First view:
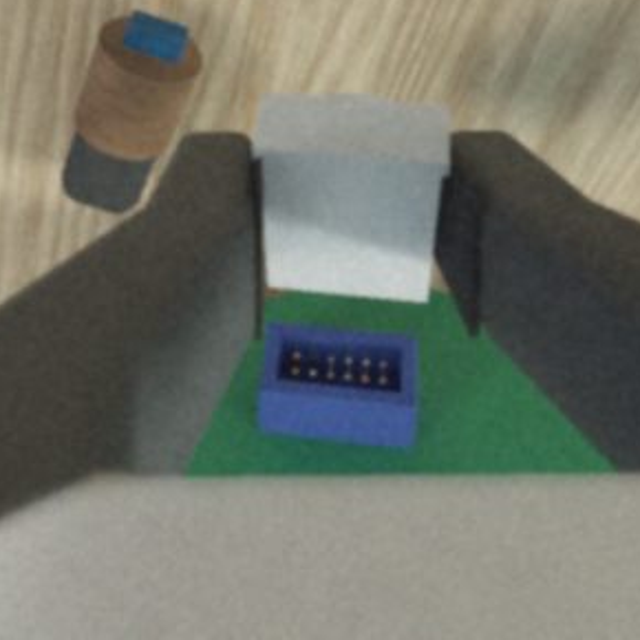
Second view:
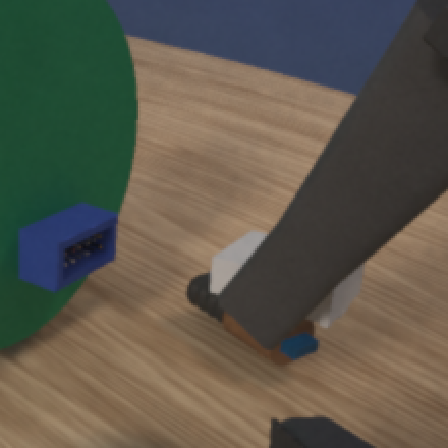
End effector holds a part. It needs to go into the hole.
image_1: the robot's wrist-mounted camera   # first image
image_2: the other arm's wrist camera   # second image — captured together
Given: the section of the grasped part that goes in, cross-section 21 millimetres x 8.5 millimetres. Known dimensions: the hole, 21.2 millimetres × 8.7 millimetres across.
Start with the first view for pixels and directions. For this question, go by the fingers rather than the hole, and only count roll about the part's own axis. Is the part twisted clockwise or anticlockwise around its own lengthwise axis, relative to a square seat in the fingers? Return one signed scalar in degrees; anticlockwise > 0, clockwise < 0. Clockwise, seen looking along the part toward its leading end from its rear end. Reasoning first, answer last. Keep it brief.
Across its leading end, its midline runs from [273, 260] to [426, 275]
Square in the fingers, that would run from [272, 270] to [426, 265]
So it's rolled about 8° clockwise
Final answer: -8
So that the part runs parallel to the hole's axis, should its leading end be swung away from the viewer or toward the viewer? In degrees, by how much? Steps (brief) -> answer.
If it were straight, the part would be seen about 37° from end-on
It's seen about 33° from end-on
Its rear end leans 37 - 33 = 4° toward the viewer, so its leading end points away from the viewer
Final answer: 4° toward
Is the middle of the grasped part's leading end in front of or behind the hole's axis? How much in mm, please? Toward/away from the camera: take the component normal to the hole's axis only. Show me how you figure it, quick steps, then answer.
The first view: leading end at [349, 267], hole at [339, 362]
The second view: leading end at [231, 260], hole at [88, 252]
Let g be the gap along the axis, d the offset away from the first view's camera, and s the offset to the right in the first view
s ≈ 0.5 mm
In the first view it looks 12.2 mm out along the axis: 0.53 g + 0.85 d = 12.2
In the second view it looks 31.6 mm out along the axis: 0.85 g + 0.26 d - 0.46 s = 31.6
Solving: g = 40.8 mm, d = -11.1 mm
Final answer: 11.1 mm in front
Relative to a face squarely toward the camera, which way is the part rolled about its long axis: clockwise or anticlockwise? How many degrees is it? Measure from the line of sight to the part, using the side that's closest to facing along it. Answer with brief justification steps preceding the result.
Across its leading end, its midline runs from [273, 260] to [426, 275]
Square to the camera, that would run from [272, 264] to [426, 271]
So it's rolled about 3° clockwise
Final answer: 3° clockwise
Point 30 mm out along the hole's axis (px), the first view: [346, 251]
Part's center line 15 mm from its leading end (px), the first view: [350, 199]
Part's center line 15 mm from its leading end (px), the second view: [290, 275]
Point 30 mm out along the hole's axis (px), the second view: [187, 287]
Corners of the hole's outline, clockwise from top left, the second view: [64, 249], [113, 225], [111, 254], [63, 280]
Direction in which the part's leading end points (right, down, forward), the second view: [-0.78, -0.24, 0.57]
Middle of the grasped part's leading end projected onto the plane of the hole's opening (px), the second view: [89, 214]
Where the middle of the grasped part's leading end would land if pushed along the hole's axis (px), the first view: [339, 424]
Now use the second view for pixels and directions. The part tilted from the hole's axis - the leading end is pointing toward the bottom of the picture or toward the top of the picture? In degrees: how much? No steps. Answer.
4° down
